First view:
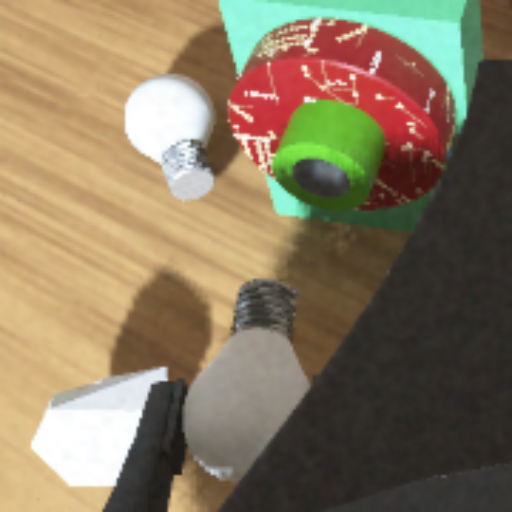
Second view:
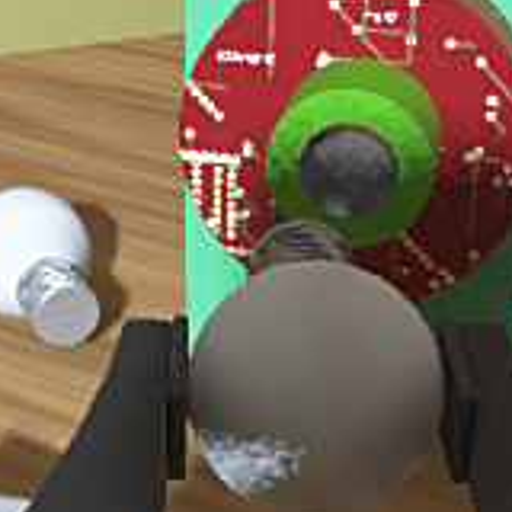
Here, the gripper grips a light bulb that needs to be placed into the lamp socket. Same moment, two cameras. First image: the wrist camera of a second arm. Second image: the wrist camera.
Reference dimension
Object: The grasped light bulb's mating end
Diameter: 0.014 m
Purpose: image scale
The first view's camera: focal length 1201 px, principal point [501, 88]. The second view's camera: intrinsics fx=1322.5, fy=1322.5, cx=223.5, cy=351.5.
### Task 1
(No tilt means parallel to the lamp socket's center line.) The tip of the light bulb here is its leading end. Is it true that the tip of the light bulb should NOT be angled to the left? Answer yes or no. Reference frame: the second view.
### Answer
yes
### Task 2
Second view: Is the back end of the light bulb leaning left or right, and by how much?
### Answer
Right, 11.4°
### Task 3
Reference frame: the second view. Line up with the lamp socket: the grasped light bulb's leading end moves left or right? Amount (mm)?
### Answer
2 mm right
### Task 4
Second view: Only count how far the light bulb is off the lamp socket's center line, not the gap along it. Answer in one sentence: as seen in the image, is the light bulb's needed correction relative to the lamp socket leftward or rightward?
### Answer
Its needed correction is rightward.
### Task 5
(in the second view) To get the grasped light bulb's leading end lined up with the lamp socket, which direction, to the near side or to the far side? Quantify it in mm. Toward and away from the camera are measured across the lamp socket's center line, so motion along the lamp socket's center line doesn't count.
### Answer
1 mm to the far side
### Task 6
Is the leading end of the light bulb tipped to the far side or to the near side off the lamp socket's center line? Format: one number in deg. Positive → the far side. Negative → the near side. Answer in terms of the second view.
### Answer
+4.0
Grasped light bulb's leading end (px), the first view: [267, 294]
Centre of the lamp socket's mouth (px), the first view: [321, 178]
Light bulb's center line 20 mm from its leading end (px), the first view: [256, 370]
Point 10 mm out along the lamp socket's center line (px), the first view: [309, 209]
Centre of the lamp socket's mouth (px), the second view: [348, 170]
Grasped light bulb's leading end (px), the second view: [300, 266]
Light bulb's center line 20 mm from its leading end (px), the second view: [308, 341]
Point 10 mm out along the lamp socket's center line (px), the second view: [339, 196]
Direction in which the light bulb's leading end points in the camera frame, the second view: [0.00, -0.49, 0.87]
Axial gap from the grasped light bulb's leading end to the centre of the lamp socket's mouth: 36 mm
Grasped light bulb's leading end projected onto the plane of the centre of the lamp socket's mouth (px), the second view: [339, 162]
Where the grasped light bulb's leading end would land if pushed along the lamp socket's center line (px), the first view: [314, 174]
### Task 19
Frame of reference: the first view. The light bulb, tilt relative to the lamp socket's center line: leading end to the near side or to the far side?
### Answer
Far side
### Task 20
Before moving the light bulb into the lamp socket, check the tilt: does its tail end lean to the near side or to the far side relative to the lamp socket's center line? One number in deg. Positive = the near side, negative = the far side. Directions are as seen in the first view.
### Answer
+5.2
